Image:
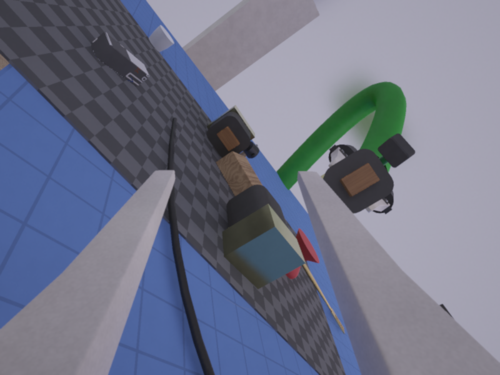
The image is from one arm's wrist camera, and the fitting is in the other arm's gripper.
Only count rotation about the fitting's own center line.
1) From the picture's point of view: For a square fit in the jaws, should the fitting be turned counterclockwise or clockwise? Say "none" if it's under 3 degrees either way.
counterclockwise
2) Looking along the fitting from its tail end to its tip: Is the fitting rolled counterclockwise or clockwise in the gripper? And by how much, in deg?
7.6 degrees counterclockwise
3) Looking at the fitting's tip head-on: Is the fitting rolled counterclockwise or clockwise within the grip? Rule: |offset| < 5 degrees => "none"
clockwise
